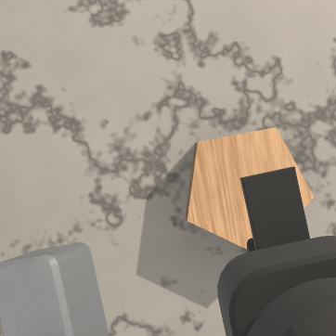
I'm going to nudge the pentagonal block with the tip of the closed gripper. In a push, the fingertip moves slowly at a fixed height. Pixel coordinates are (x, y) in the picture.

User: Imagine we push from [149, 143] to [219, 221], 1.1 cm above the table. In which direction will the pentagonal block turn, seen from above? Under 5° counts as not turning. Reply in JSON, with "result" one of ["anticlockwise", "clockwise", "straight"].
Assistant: {"result": "anticlockwise"}
